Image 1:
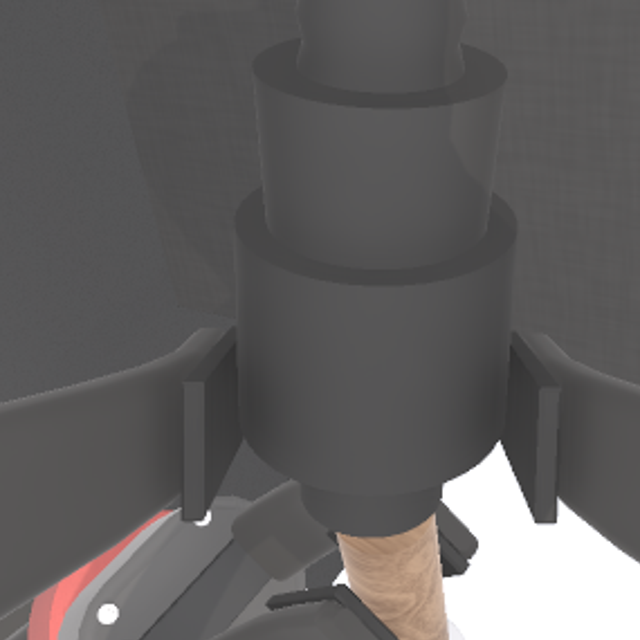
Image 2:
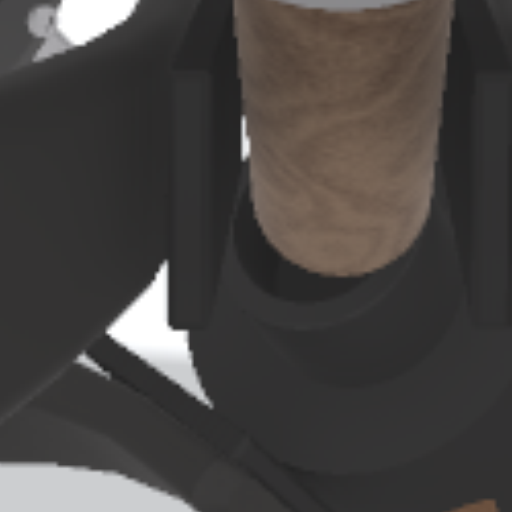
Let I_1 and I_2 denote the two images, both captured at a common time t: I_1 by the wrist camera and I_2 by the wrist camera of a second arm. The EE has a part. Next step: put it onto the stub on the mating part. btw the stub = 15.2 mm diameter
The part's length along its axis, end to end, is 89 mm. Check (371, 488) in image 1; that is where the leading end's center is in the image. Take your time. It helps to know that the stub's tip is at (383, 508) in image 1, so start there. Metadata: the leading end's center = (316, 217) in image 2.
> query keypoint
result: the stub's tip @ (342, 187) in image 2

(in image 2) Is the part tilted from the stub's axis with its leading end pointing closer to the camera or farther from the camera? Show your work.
Leading end at (316, 217)
50 mm back along its center line: (451, 411)
If it were straight, that would be at (320, 382)
The difference has a component of 38.2 px closer to the camera
At about 9.21 px/mm, that's 38.2 / 9.21 = 4.1 mm
Its tail end leans asin(4.1 / 50) = 5° that way, so its leading end points farther from the camera
Final answer: farther

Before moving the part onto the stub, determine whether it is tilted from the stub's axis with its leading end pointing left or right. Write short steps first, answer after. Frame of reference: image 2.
Leading end at (316, 217)
50 mm back along its center line: (451, 411)
If it were straight, that would be at (320, 382)
The difference has a component of 129.8 px right
At about 9.0 px/mm, that's 129.8 / 9.0 = 14.4 mm
Its tail end leans asin(14.4 / 50) = 17° that way, so its leading end points left
Final answer: left

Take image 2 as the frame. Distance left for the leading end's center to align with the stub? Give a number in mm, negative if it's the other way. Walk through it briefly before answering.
Leading end at (316, 217), stub at (342, 187)
Gap along the axis ≈ 9.0 mm
Pushed straight on, it lands at (315, 178)
Its miss has a component of 26.4 px left
Scale that way ≈ 11.78 px/mm
Offset = 26.4 / 11.78 = 2.2 mm
Final answer: -2.2

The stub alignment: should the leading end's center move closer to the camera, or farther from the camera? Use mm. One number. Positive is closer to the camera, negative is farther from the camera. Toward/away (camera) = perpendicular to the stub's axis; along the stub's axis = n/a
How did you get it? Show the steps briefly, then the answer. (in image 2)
Image 2: leading end at (316, 217), stub at (342, 187)
Image 1: leading end at (371, 488), stub at (383, 508)
Let g be the gap along the axis, d the offset away from image 2's camera, and s the offset to the right in image 2
s ≈ -2.2 mm
In image 2 it looks 2.6 mm out along the axis: 0.37 g - 0.93 d - 0.02 s = 2.6
In image 1 it looks 3.0 mm out along the axis: 0.53 g - 0.63 d + 0.57 s = 3.0
Solving: g = 9.0 mm, d = 0.8 mm
Final answer: 0.8

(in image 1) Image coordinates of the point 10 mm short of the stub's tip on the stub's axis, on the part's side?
(376, 470)

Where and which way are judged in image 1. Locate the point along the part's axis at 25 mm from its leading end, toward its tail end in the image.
(374, 339)

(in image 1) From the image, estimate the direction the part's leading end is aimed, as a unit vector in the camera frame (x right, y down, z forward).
[-0.05, 0.88, 0.48]

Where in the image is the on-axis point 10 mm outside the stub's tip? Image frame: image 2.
(341, 230)

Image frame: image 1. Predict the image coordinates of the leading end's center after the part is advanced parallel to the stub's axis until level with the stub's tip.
(378, 522)
